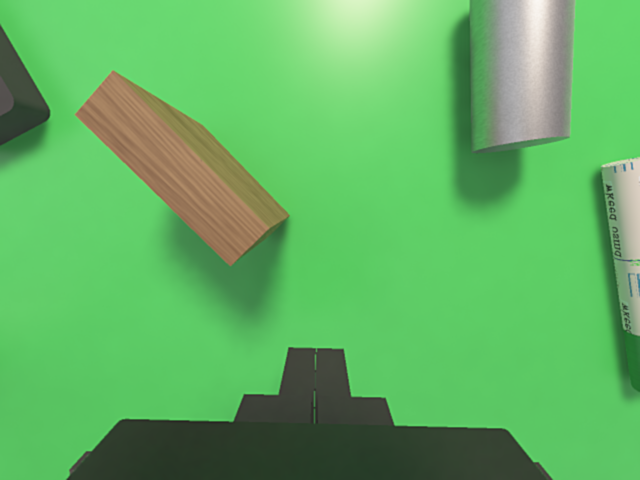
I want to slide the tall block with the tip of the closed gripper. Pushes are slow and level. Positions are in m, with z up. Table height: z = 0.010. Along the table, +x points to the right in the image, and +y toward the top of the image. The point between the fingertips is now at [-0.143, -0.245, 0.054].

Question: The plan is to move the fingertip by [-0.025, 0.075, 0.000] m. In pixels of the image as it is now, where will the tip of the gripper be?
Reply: [254, 206]

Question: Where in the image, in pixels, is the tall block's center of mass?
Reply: [213, 179]

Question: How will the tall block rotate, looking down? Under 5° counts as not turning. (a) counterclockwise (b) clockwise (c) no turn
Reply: a
